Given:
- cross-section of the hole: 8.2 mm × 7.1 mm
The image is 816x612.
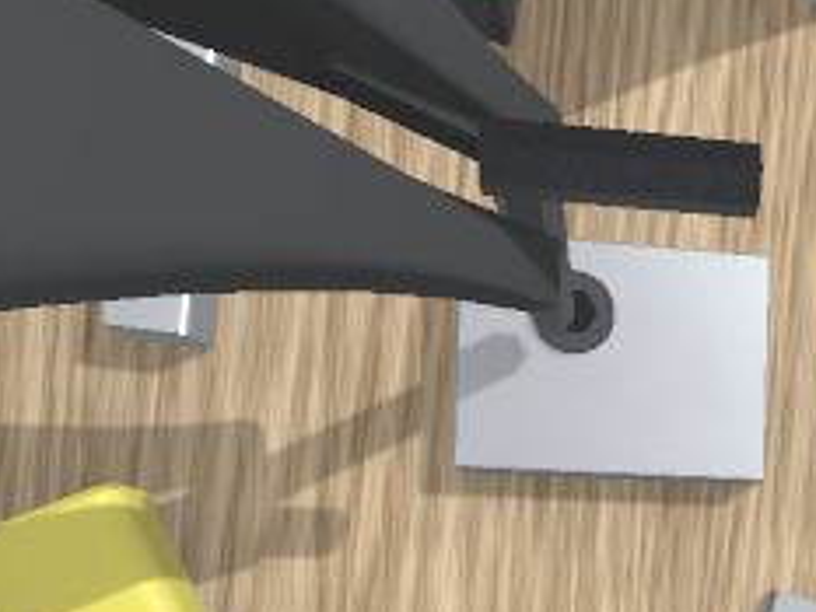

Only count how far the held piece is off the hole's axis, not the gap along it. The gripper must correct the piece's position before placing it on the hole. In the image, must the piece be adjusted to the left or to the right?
To the right
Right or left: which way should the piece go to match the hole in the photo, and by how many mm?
Right, 3.2 mm
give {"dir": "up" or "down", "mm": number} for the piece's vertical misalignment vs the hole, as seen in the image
{"dir": "down", "mm": 3.0}
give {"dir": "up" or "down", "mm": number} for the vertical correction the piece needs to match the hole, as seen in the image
{"dir": "up", "mm": 3.0}
